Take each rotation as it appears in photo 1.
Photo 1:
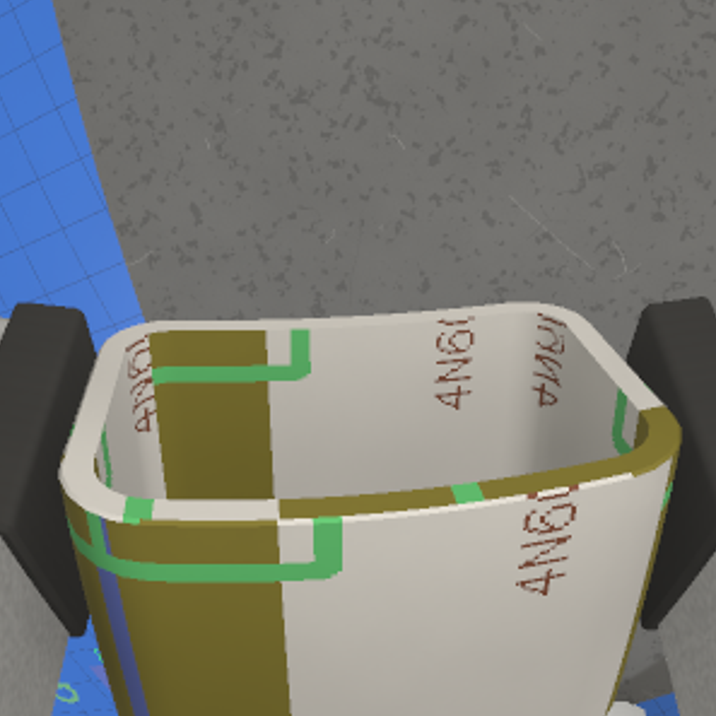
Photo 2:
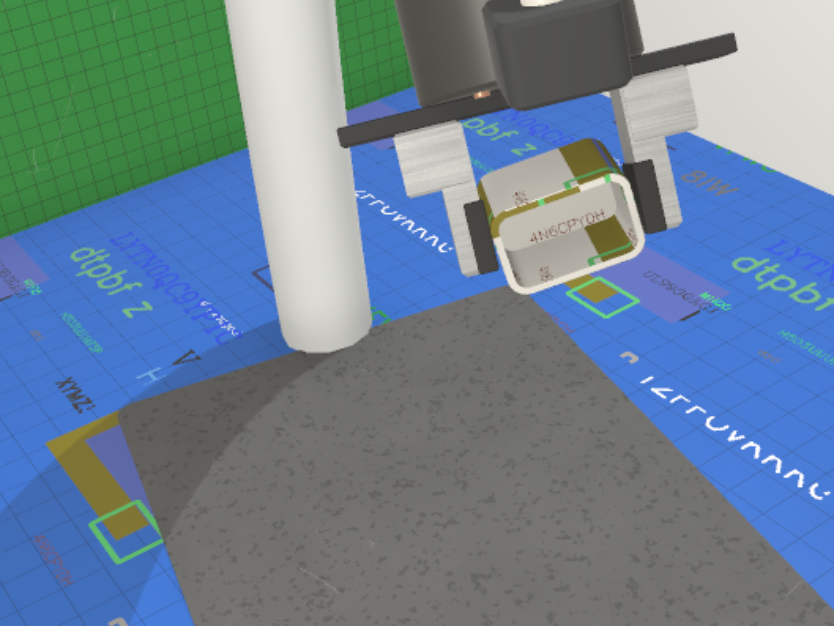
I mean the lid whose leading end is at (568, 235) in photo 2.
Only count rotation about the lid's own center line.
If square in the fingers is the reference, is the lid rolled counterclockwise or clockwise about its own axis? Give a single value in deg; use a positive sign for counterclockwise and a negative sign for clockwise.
6

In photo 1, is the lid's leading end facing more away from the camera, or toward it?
Toward
